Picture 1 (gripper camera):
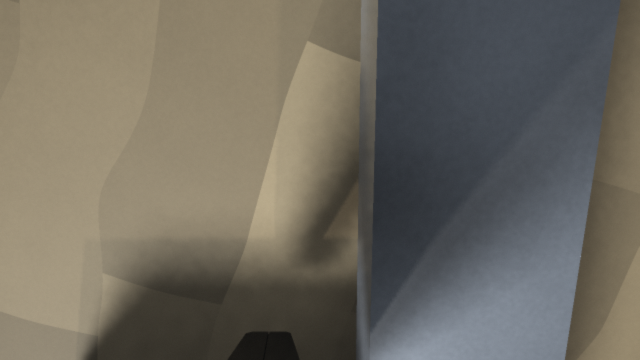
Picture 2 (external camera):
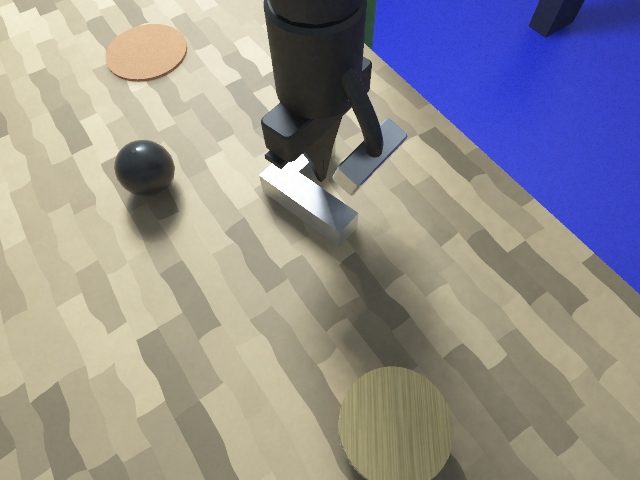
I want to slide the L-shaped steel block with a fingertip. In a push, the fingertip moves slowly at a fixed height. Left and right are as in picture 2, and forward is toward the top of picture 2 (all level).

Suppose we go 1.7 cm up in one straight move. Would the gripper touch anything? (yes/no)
no
